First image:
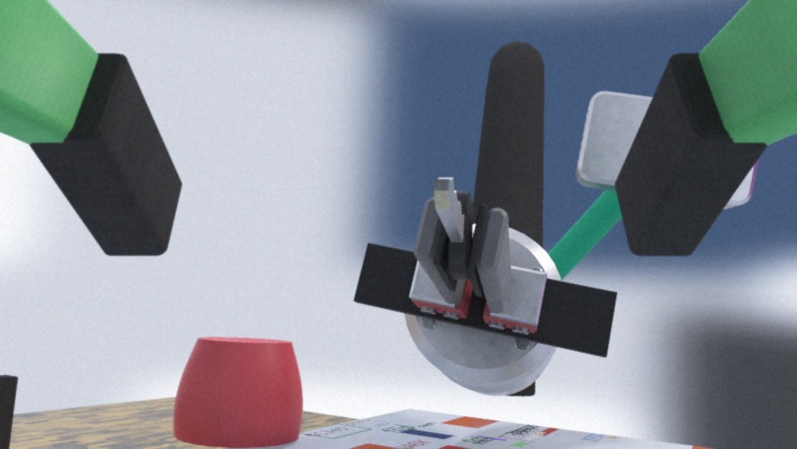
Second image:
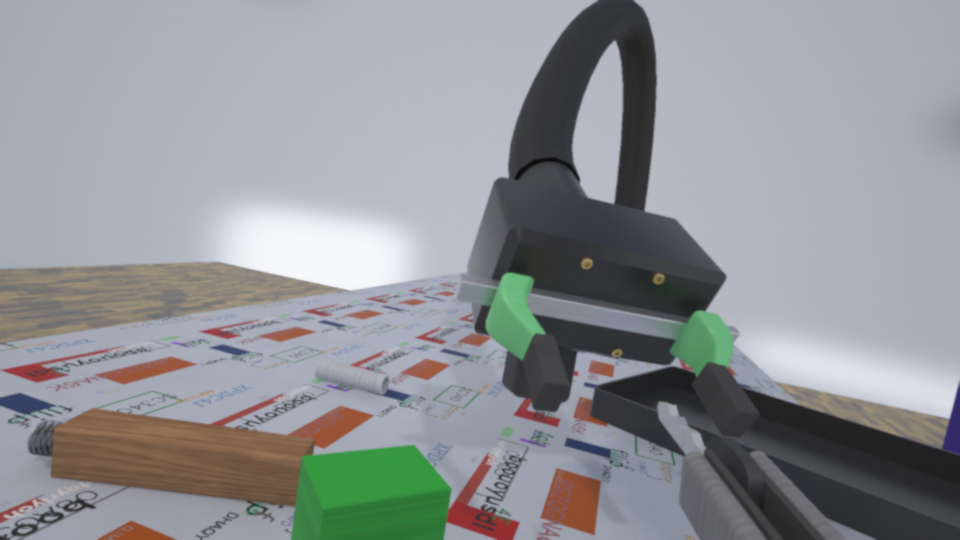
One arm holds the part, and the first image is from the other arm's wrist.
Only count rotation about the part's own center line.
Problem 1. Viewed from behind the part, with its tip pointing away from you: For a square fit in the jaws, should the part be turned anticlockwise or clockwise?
anticlockwise
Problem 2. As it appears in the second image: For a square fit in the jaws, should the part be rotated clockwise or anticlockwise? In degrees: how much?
9 deg anticlockwise
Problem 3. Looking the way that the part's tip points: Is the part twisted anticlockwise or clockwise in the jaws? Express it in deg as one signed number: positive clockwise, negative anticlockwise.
9
